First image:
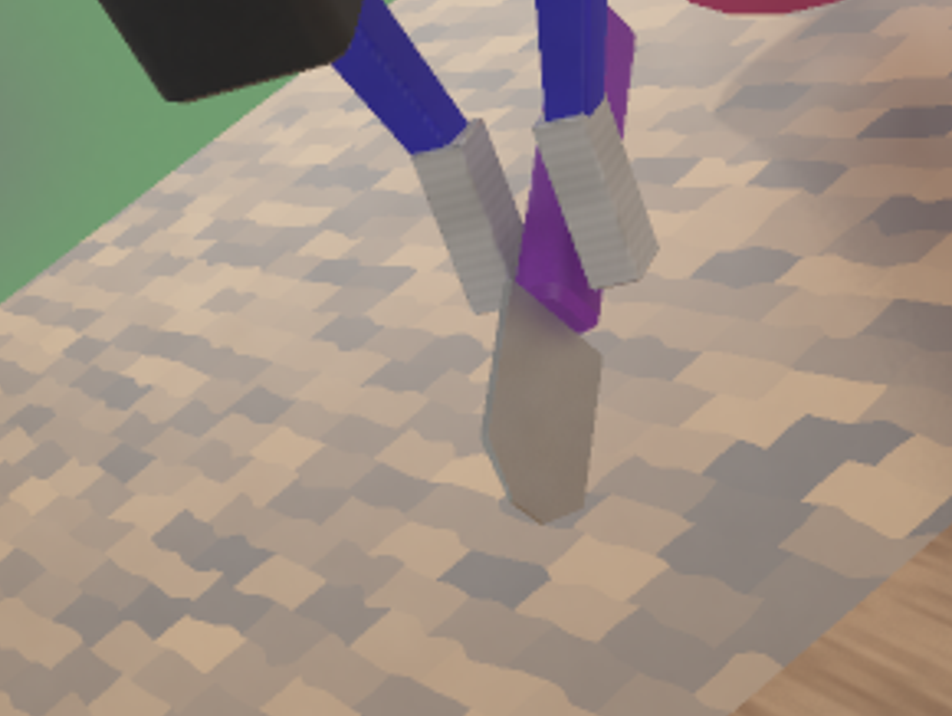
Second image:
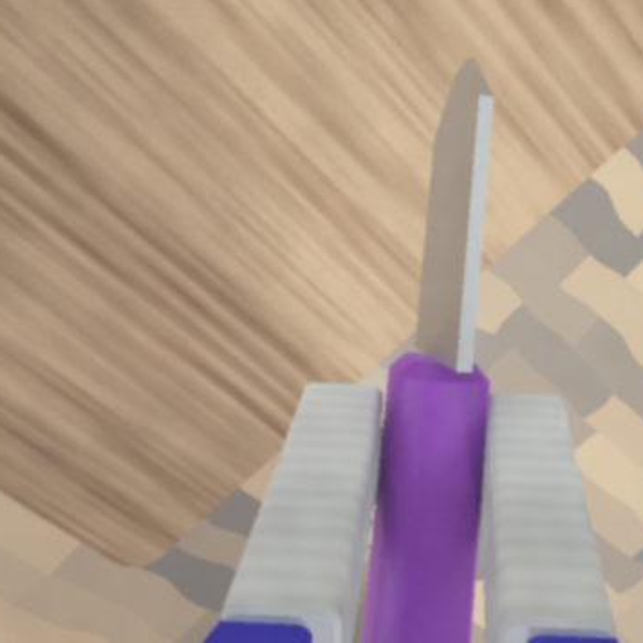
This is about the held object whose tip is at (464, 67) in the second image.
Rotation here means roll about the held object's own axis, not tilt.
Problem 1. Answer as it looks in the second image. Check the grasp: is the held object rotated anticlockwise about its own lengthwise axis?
no
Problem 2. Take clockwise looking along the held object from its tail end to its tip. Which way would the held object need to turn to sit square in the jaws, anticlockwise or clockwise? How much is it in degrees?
anticlockwise, 13.1°
